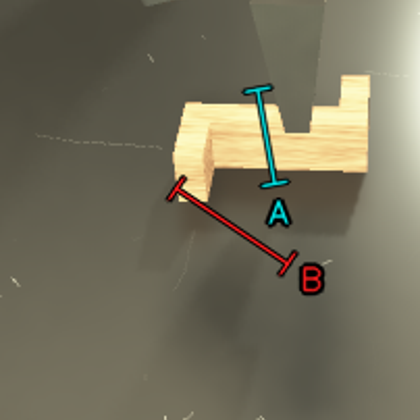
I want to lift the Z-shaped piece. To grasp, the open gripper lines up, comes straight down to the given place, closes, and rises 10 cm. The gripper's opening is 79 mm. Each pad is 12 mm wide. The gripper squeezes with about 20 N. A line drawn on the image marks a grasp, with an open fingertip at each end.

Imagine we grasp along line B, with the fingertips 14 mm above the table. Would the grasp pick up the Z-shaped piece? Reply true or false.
false
